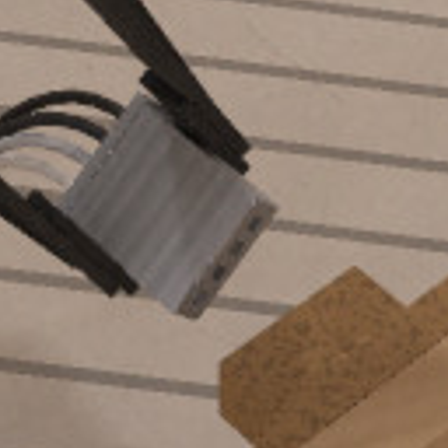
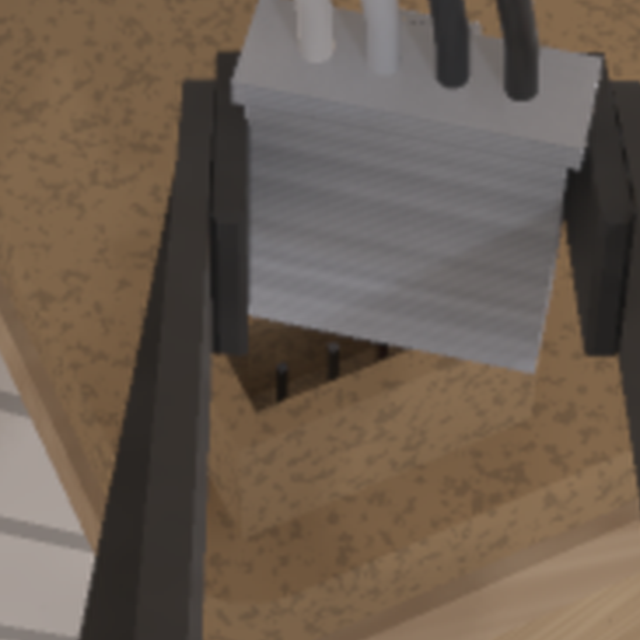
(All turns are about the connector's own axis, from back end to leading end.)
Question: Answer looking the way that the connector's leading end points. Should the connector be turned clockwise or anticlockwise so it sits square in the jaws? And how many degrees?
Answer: 13.7° anticlockwise

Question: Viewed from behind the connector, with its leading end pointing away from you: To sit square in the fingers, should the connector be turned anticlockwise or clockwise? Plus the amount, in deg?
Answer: 13.7° anticlockwise

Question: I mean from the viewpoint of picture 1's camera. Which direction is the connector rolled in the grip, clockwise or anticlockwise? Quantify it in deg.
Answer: 13.7° anticlockwise
